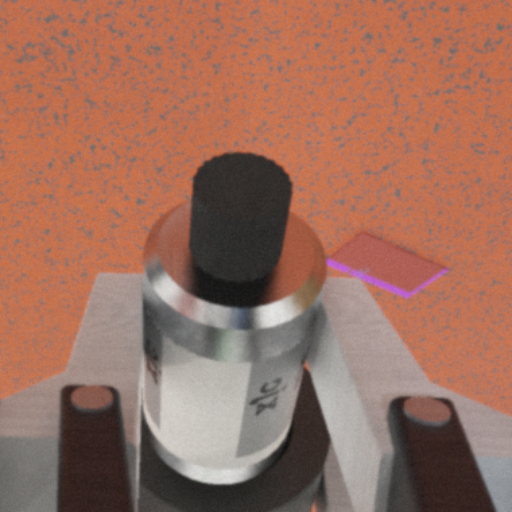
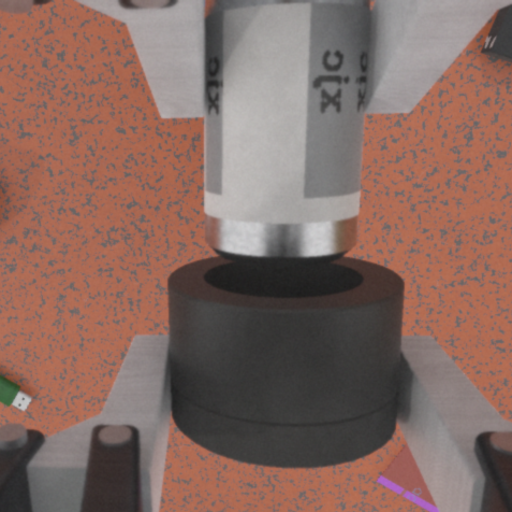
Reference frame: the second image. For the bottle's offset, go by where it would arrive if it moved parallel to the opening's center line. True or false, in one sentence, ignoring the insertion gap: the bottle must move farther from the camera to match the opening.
True, it must move farther from the camera.
